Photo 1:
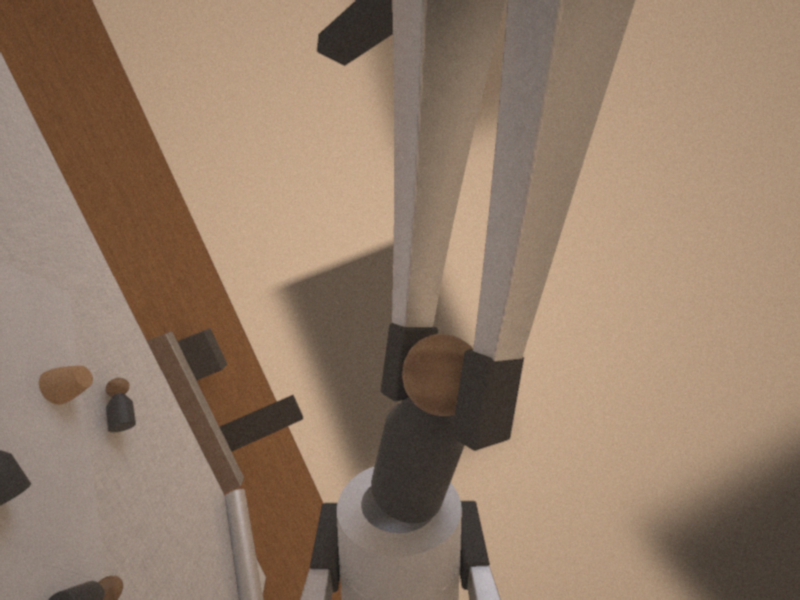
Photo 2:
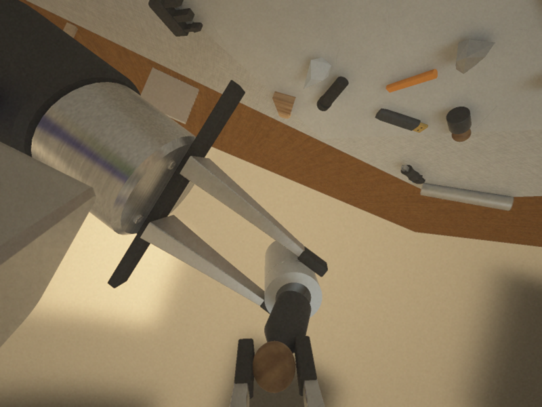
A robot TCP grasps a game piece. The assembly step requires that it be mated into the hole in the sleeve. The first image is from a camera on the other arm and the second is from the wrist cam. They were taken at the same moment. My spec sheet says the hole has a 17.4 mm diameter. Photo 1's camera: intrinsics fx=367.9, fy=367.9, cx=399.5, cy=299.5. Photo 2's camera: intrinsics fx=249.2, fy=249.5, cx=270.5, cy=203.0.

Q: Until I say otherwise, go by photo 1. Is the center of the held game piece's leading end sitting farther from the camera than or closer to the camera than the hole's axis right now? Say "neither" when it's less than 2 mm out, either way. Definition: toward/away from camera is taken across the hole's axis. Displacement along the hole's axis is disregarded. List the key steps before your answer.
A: Photo 1: leading end at [407, 488], hole at [399, 501]
Photo 2: leading end at [293, 305], hole at [293, 298]
Let g be the gap along the axis, d the offset away from photo 1's camera, and s the offset to the right in photo 1
s ≈ 1.9 mm
In photo 1 it looks 2.7 mm out along the axis: 0.76 g + 0.66 d - 0.01 s = 2.7
In photo 2 it looks -0.5 mm across the axis (right is positive): 0.7 d - 0.71 s = -0.5
Solving: g = 2.5 mm, d = 1.2 mm
Answer: neither
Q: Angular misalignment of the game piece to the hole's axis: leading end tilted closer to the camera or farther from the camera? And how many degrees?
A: 14° farther
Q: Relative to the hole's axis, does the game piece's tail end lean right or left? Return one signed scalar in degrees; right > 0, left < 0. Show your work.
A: Leading end at [407, 488]
30 mm back along its center line: [438, 386]
If it were straight, that would be at [406, 365]
The difference has a component of 30.1 px right
At about 4.9 px/mm, that's 30.1 / 4.9 = 6.1 mm
Its tail end leans asin(6.1 / 30) = 12° that way, so its leading end points left
Answer: +12
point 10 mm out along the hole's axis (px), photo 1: [398, 463]
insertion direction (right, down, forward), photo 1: [0.01, 0.98, 0.21]
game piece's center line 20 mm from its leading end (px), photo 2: [283, 337]
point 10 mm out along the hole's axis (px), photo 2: [295, 312]
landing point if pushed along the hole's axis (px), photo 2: [292, 302]
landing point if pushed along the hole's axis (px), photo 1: [407, 497]
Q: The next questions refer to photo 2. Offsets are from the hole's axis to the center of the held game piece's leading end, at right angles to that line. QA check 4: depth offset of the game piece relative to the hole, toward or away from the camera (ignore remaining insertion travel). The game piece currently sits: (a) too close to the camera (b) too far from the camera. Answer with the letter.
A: b
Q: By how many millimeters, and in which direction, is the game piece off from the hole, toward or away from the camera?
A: 2.1 mm away from the camera
